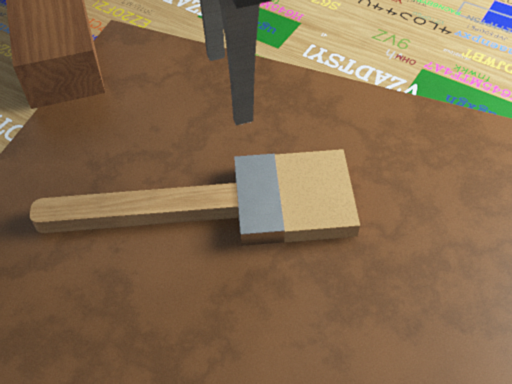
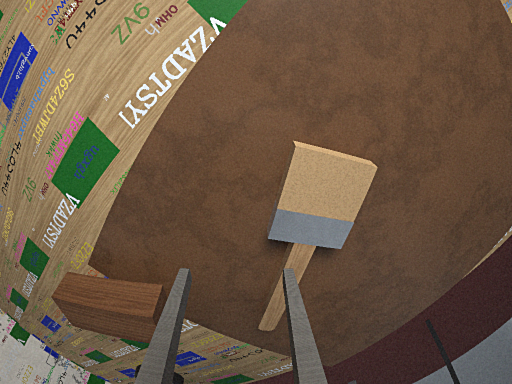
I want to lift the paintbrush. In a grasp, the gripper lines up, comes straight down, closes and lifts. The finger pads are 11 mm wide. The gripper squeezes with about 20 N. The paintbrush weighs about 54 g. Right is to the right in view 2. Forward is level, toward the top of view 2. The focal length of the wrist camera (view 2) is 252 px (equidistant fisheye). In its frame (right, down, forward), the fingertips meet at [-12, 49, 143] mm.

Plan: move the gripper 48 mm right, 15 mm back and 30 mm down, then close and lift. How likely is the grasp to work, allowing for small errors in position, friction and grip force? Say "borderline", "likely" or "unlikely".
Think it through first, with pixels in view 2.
Open fingertips: [267, 258] and [339, 255]
Their height above the table: 23 mm
Way in: clear.
Between the pads: nothing. They close 10 mm short of it.
Answer: unlikely

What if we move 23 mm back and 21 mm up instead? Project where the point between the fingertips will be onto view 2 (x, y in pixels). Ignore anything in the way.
[237, 324]

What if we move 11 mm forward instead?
[235, 260]

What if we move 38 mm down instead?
[238, 235]

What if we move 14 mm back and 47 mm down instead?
[239, 243]

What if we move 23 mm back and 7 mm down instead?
[238, 290]

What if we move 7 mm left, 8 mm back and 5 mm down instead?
[226, 277]

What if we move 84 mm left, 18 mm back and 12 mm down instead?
[125, 273]

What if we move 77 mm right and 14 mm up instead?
[367, 284]
